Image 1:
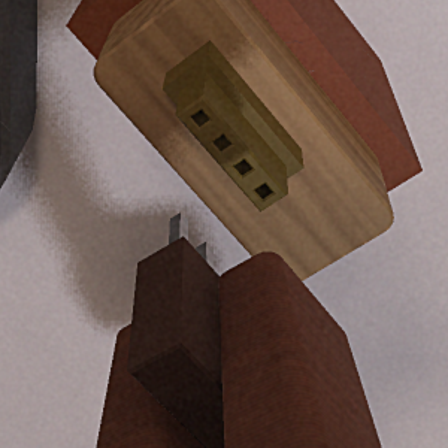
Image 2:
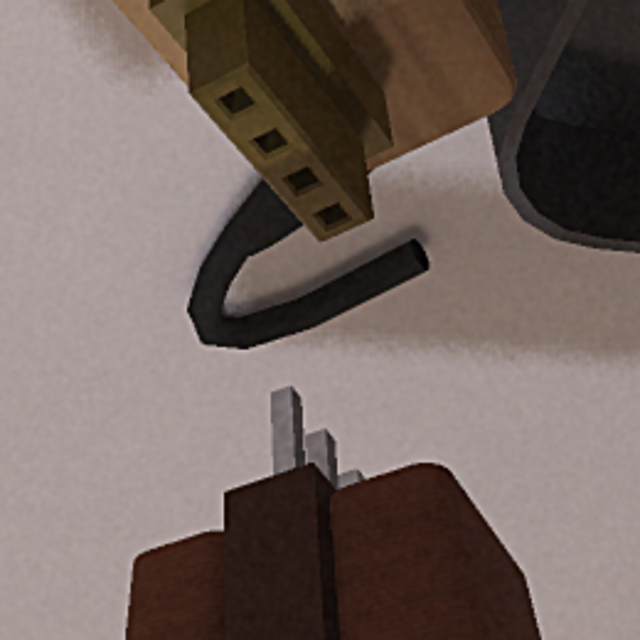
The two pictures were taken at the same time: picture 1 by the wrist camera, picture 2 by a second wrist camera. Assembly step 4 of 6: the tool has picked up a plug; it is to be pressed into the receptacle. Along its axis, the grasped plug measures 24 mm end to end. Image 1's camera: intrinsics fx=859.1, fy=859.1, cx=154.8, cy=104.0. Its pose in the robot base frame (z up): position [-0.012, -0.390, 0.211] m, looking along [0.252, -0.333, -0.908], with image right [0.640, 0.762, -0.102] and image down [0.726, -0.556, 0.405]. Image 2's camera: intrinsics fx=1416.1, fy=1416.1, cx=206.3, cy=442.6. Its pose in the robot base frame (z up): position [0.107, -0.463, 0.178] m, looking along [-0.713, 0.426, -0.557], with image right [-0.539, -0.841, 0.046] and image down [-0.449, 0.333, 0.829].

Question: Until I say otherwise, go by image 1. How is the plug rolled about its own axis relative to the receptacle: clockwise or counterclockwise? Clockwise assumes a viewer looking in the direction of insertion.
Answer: Clockwise
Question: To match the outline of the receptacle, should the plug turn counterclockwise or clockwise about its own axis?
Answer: Counterclockwise
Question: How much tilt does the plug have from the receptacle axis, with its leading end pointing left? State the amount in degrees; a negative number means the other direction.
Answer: +3
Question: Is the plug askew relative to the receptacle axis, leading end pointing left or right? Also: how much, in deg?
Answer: Left, 3°
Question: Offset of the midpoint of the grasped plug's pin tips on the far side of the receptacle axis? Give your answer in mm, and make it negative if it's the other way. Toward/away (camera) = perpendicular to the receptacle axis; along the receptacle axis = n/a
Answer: -0.2
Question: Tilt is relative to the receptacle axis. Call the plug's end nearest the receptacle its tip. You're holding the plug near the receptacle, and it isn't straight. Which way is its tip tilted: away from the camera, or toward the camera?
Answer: toward
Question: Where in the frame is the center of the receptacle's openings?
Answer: (232, 156)
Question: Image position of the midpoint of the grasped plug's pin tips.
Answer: (217, 262)
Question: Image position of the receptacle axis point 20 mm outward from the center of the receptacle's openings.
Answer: (229, 228)
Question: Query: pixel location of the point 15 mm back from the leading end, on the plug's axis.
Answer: (219, 354)
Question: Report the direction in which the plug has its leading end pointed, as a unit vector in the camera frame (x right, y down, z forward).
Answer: [0.05, -0.47, 0.88]
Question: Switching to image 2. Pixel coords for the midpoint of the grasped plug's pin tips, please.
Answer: (336, 457)
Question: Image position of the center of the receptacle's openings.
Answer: (287, 163)
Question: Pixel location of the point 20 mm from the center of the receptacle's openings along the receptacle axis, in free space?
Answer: (309, 363)
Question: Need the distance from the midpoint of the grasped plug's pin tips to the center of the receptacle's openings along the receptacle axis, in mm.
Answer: 27.9 mm
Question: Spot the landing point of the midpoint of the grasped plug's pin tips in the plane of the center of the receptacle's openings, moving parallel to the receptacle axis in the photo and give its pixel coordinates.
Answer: (302, 165)
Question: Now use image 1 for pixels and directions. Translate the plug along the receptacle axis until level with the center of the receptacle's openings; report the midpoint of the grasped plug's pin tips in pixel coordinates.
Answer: (224, 154)
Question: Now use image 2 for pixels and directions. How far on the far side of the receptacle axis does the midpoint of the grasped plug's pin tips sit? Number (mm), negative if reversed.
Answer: +0.5
